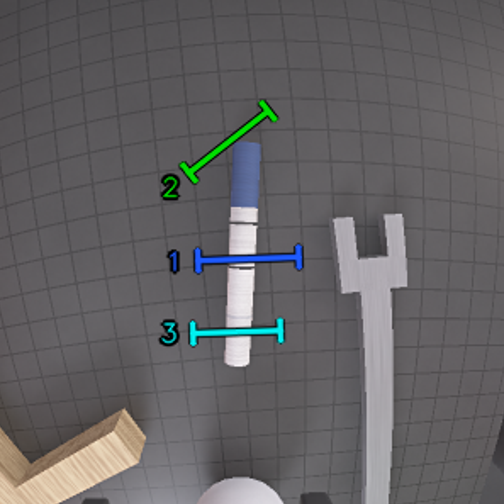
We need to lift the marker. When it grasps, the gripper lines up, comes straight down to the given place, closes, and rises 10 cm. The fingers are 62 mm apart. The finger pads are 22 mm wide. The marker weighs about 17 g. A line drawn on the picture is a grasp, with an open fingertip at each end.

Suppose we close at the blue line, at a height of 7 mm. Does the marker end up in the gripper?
Yes
